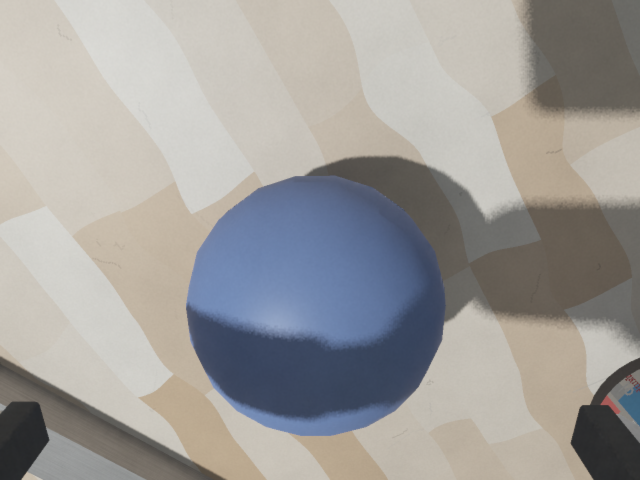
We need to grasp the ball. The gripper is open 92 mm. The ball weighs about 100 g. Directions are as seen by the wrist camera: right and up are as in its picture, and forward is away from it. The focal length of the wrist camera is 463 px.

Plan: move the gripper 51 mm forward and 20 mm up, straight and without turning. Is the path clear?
Yes
